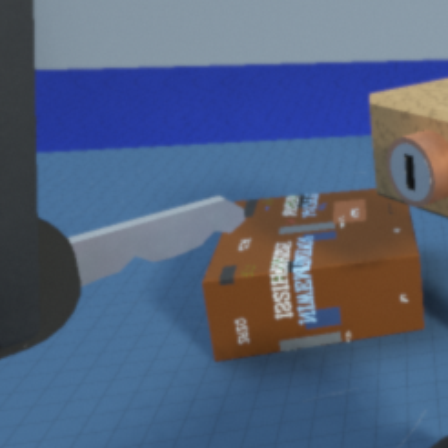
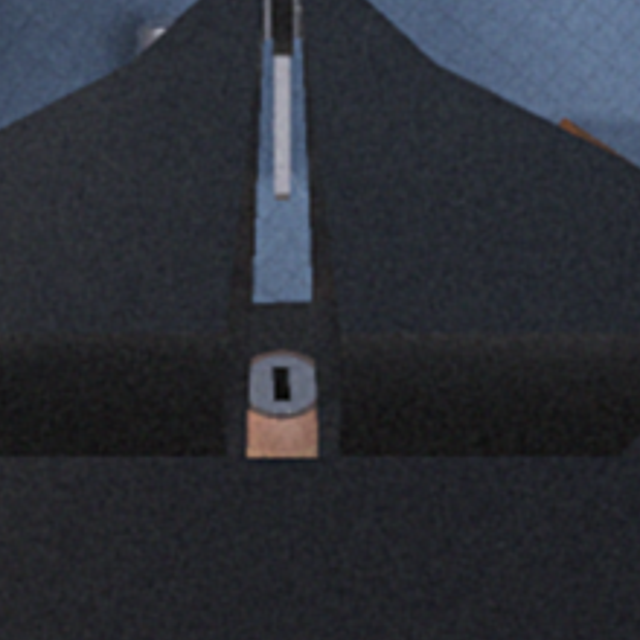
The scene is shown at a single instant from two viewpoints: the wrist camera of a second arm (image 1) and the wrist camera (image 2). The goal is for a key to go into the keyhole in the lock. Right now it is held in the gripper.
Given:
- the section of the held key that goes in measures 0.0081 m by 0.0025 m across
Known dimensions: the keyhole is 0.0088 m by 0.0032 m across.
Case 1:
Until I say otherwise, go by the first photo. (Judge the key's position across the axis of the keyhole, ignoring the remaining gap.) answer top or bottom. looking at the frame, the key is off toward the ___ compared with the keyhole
top
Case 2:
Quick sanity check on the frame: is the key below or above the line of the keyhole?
Above
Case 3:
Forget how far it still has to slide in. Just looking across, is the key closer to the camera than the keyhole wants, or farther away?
closer
